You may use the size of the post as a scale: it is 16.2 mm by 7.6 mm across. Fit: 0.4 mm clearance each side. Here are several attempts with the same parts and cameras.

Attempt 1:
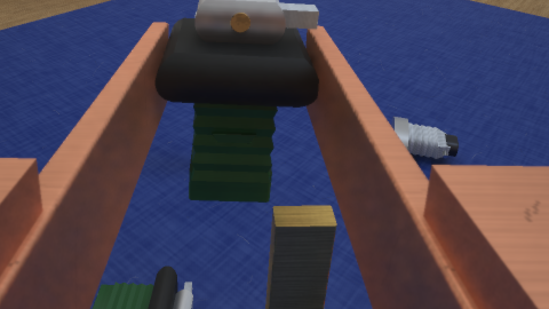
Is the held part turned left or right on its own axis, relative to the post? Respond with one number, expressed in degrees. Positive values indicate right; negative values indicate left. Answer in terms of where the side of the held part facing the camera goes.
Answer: -1
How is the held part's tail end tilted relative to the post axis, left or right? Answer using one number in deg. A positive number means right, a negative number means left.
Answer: 1
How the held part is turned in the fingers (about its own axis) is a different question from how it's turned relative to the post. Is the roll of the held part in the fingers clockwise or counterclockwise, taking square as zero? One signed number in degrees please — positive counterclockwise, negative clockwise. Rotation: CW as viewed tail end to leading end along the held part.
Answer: 1
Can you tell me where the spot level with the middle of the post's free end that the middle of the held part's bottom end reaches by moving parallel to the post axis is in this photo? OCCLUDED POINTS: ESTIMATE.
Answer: (229, 189)
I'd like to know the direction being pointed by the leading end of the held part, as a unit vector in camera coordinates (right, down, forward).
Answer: [-0.07, 0.93, 0.37]
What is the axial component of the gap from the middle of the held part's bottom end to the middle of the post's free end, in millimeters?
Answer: 0.9 mm

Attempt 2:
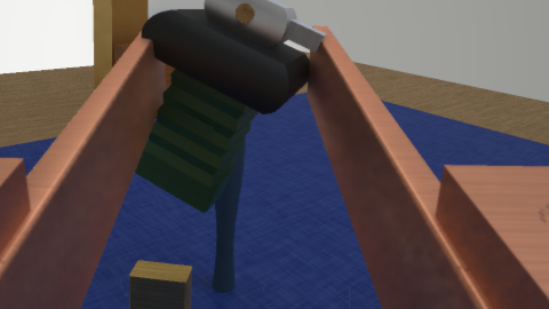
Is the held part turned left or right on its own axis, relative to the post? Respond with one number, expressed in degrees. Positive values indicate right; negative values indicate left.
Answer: -10
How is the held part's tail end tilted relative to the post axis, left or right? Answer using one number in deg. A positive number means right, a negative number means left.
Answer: 20
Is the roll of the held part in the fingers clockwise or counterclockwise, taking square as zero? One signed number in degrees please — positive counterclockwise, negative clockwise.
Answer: -19
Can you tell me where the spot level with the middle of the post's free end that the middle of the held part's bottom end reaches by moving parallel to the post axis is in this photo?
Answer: (177, 272)
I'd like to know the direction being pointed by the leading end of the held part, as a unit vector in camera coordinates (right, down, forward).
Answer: [-0.39, 0.89, 0.22]
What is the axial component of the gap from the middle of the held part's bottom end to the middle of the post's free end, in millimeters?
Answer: 26.4 mm

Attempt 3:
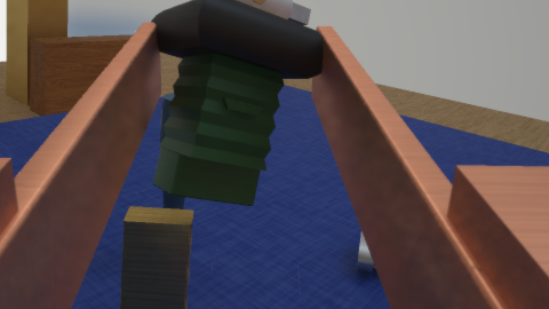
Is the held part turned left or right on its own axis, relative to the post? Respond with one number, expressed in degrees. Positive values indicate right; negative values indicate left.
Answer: 26
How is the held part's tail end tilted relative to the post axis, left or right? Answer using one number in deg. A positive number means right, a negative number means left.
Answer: 9
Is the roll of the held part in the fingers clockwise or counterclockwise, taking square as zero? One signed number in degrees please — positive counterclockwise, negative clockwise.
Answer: 29
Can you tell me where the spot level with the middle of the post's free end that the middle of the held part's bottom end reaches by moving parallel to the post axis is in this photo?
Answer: (200, 220)
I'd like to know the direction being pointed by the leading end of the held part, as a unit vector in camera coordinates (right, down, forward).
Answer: [-0.21, 0.97, -0.16]
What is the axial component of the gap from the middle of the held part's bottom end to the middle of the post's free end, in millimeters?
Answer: 6.4 mm

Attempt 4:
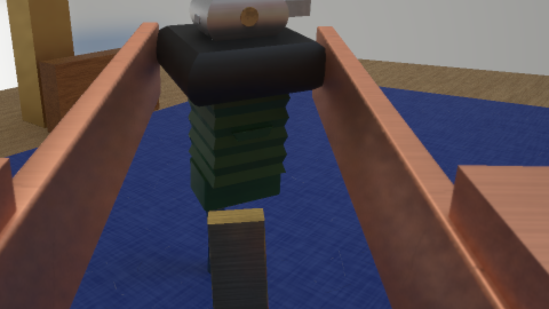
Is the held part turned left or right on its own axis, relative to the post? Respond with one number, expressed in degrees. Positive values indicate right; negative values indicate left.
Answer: 22
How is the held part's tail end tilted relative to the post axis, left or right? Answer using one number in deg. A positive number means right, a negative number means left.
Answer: 4
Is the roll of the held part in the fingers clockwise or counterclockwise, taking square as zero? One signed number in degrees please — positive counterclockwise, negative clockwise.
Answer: 23
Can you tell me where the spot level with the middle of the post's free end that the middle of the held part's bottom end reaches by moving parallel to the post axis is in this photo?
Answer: (236, 222)
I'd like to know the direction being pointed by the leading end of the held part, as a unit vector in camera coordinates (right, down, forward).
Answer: [-0.03, 0.95, 0.31]
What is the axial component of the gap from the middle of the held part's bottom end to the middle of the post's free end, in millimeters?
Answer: 9.5 mm

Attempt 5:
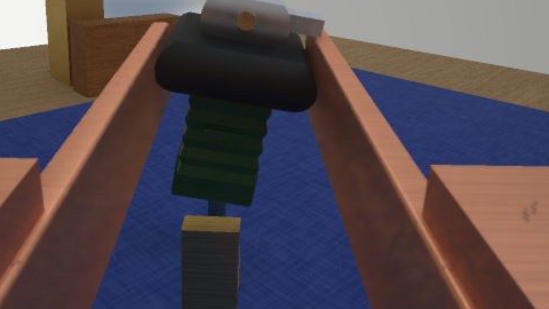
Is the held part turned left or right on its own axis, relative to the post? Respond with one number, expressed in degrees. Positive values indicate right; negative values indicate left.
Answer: 3
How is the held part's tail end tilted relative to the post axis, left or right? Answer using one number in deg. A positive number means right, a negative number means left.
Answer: 9
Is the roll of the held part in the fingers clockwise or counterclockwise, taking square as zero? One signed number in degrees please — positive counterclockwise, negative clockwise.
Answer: -1
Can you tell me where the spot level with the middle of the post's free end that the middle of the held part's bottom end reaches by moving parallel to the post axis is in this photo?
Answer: (212, 220)
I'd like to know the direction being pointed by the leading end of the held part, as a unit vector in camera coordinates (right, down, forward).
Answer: [-0.19, 0.92, 0.34]
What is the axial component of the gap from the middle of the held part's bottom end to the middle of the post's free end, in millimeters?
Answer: 10.5 mm

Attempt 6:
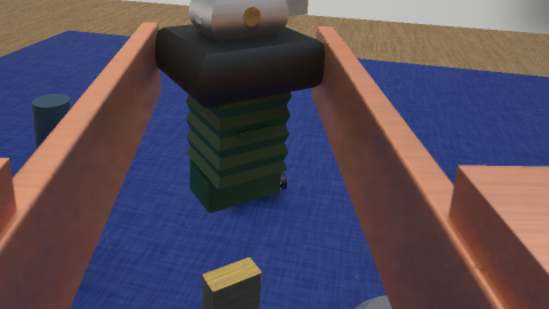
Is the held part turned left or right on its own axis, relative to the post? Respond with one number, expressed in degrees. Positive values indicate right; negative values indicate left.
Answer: 0
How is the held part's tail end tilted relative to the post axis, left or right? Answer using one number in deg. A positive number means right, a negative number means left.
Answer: 0
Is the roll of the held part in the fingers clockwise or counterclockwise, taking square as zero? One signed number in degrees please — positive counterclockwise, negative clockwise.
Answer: 28
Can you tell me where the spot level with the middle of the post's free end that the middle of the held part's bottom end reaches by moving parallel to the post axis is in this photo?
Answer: (233, 272)
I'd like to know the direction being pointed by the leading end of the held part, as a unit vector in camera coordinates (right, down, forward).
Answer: [-0.03, 0.95, 0.31]
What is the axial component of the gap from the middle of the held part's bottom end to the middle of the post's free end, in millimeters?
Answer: 28.0 mm

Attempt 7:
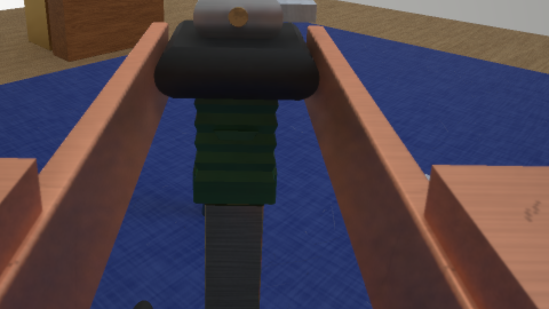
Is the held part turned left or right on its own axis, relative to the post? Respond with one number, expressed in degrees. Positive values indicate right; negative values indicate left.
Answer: 0
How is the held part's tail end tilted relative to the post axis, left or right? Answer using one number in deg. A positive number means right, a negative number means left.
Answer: 0
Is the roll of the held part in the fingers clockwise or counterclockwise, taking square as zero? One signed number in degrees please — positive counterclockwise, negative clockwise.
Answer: 0
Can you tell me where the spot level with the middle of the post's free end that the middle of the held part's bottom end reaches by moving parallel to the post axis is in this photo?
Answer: (234, 197)
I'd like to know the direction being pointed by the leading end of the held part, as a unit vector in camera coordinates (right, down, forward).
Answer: [-0.03, 0.95, 0.31]
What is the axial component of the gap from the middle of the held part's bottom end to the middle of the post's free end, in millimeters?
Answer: 2.4 mm

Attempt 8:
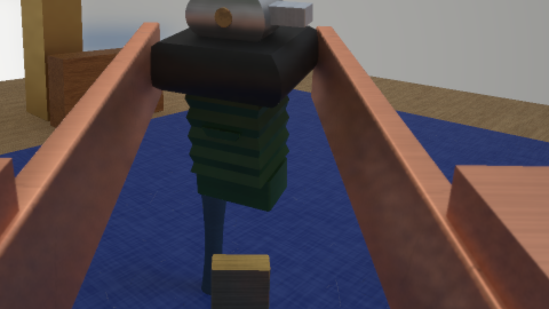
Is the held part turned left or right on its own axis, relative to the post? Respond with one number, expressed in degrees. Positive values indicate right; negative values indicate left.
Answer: -26
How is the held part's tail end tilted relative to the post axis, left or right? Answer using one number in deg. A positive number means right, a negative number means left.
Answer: -3
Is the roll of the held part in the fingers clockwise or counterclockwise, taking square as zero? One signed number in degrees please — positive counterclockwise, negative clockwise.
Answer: -26
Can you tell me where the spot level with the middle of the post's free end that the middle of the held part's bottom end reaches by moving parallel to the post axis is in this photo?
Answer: (241, 256)
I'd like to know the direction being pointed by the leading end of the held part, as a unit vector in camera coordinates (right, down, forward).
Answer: [0.03, 0.95, 0.32]
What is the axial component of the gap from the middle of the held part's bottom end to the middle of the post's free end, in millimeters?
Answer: 20.2 mm
